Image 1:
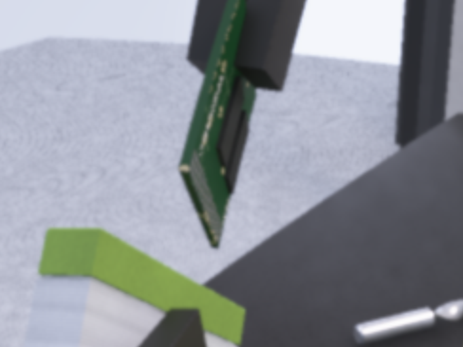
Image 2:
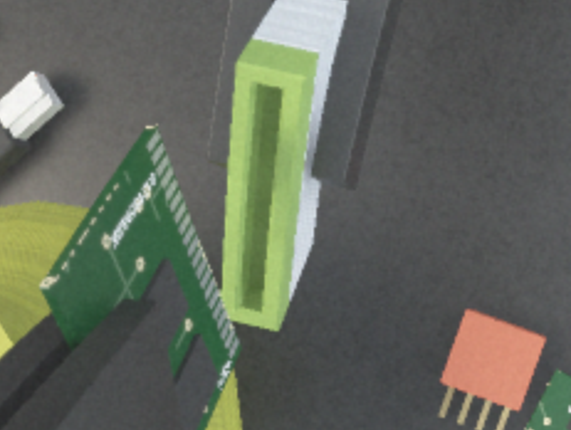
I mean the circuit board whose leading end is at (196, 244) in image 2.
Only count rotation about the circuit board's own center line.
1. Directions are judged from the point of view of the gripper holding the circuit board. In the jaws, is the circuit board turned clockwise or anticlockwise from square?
Anticlockwise
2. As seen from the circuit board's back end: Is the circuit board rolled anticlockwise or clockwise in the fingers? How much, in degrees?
4° anticlockwise
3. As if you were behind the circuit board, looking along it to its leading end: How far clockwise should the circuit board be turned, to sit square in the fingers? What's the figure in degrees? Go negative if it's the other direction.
4
